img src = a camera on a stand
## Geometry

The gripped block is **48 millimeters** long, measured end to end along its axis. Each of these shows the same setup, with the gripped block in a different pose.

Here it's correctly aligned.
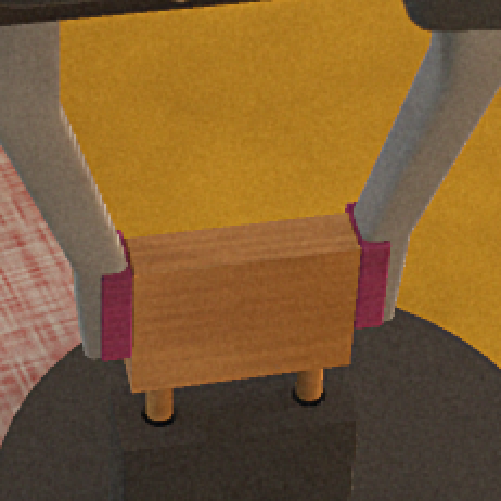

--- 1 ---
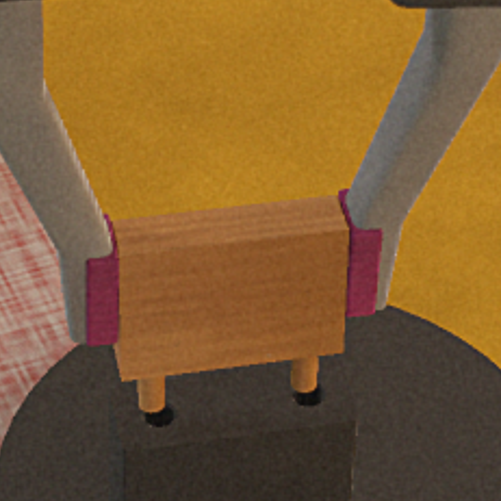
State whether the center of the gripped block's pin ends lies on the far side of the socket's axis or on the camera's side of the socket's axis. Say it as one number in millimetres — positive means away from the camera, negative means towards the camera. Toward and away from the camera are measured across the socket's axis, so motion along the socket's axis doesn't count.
-3.8

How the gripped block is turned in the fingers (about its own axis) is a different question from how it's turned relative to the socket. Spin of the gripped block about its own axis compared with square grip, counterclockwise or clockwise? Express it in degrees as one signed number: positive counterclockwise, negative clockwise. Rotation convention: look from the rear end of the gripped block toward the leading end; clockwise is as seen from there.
0

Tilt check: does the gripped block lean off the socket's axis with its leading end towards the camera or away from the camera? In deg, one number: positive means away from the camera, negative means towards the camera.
-3

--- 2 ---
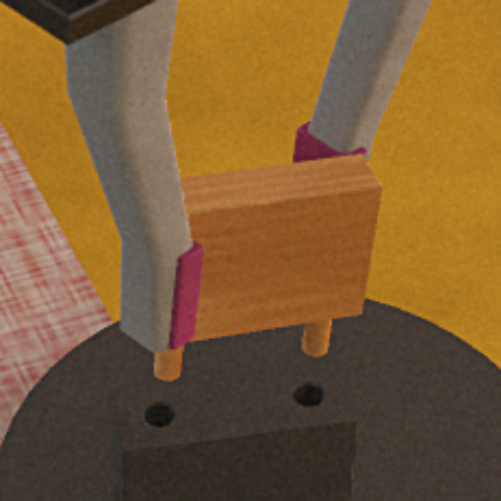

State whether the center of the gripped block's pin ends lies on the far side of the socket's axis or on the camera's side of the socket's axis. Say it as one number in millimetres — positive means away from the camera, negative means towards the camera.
-3.5

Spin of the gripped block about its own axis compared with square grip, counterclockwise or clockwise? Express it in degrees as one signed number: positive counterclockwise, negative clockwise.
-28

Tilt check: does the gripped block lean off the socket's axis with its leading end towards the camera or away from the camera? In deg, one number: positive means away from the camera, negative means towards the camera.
-4

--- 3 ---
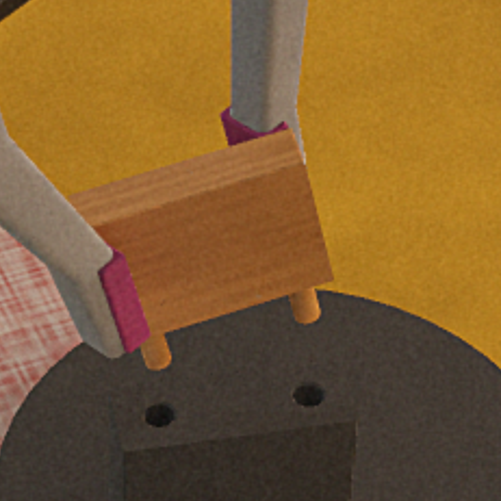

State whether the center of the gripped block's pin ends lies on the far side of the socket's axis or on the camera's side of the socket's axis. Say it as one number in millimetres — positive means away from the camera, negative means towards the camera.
2.4

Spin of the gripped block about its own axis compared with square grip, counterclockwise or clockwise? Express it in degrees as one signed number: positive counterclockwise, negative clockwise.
-31

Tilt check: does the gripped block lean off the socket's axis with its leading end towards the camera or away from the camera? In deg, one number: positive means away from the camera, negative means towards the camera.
2

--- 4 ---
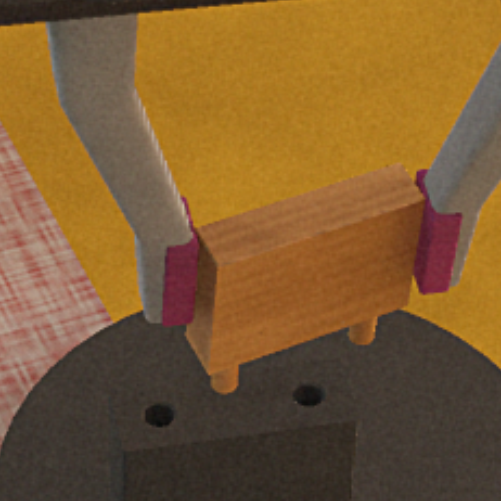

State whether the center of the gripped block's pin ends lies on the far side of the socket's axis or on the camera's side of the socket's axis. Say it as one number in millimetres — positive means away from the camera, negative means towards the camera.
3.4

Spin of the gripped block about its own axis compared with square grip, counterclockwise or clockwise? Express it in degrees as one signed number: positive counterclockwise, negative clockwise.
14

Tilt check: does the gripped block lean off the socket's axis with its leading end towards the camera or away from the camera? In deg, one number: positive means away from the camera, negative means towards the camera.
6

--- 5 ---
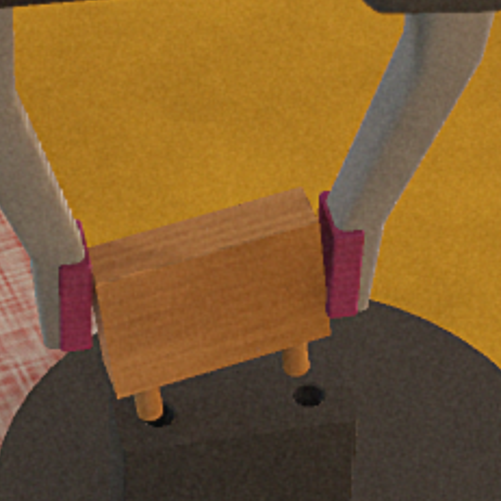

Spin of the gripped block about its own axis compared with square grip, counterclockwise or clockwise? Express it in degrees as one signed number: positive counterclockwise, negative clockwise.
5

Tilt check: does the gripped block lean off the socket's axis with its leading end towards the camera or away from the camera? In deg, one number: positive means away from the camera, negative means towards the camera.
2

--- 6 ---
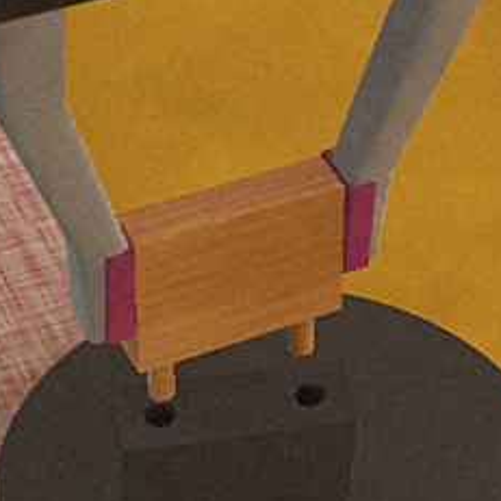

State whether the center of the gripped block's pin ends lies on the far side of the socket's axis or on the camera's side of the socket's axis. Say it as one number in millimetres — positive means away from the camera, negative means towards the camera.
4.7

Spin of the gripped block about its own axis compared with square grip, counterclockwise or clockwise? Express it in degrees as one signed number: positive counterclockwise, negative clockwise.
0

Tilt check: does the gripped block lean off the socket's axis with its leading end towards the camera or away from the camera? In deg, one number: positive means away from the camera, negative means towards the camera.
-3

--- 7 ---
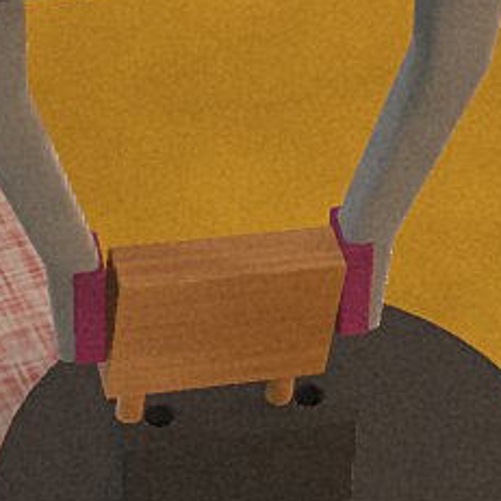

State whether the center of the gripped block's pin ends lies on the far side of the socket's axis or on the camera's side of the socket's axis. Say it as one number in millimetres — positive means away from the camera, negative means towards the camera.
-3.7

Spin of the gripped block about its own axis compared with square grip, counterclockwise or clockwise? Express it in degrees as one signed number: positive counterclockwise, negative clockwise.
3

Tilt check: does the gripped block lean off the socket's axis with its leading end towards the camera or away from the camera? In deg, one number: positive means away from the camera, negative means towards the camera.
4
